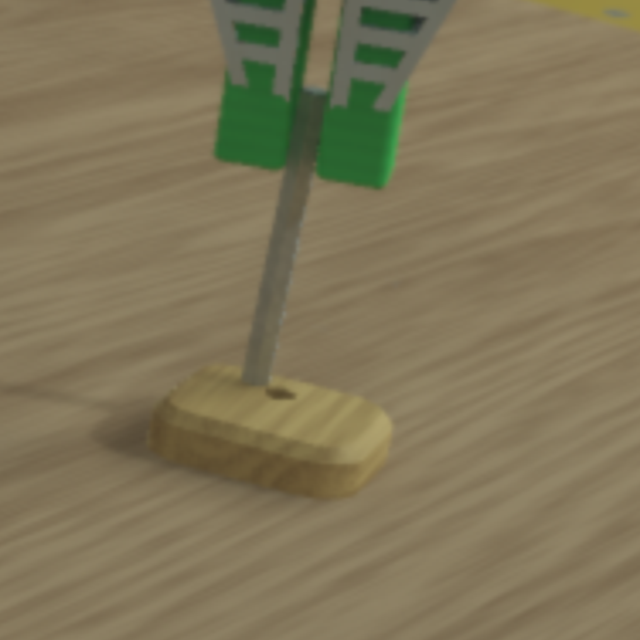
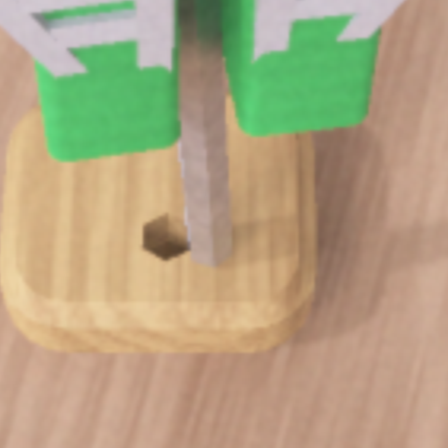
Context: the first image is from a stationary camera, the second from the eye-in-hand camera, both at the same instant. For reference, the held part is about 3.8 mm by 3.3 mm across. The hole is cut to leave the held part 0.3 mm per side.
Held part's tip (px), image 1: (254, 382)
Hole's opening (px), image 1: (279, 393)
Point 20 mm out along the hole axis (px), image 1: (306, 234)
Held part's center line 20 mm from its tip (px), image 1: (287, 224)
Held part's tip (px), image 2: (210, 249)
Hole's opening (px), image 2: (167, 236)
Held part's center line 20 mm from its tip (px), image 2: (200, 109)
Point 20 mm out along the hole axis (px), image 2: (159, 93)
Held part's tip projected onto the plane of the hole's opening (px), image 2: (210, 250)
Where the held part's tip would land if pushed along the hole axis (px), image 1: (254, 383)
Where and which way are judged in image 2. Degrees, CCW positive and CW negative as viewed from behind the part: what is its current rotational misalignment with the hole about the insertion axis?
10°
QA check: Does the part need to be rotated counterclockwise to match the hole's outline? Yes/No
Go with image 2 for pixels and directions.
No
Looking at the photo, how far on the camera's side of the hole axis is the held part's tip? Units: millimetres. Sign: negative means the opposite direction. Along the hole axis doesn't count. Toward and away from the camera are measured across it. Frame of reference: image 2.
1.4
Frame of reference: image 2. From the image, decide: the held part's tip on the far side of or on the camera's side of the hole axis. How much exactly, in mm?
1.4 mm to the camera's side
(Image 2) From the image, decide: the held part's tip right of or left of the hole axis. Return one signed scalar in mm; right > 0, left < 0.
3.4
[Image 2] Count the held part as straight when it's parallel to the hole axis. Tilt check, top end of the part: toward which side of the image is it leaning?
Left
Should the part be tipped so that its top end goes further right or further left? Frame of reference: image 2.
right
